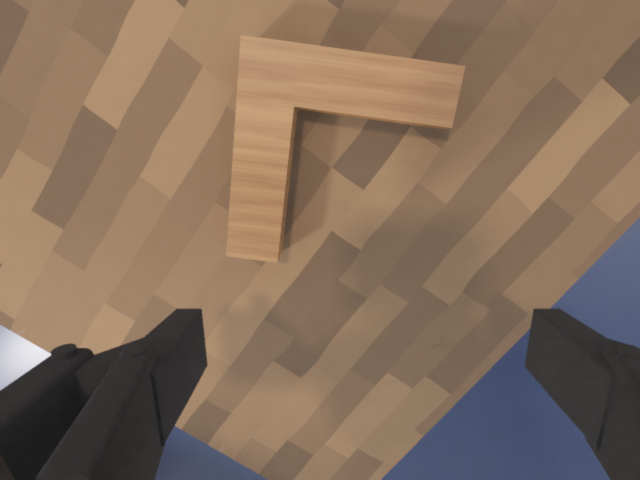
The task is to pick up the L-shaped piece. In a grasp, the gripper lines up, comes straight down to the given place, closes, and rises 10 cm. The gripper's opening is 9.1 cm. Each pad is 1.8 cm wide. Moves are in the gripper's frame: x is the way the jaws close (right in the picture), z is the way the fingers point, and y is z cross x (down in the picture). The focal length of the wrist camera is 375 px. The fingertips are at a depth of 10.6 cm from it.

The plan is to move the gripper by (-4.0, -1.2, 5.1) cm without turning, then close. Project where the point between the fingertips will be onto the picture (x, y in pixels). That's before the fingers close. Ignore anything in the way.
(254, 247)

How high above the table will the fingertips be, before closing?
0.6 cm

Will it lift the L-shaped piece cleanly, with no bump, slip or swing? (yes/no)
yes
